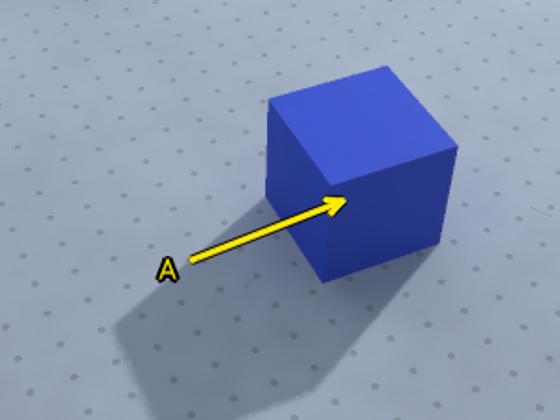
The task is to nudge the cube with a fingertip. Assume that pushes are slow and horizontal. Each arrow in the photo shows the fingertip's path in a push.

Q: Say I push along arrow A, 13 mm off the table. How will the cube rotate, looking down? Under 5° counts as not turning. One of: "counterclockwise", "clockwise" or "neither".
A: neither

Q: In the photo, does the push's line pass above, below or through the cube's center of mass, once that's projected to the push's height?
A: Through it

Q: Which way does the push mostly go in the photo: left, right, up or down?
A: right

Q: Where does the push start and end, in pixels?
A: From (192, 259) to (342, 201)
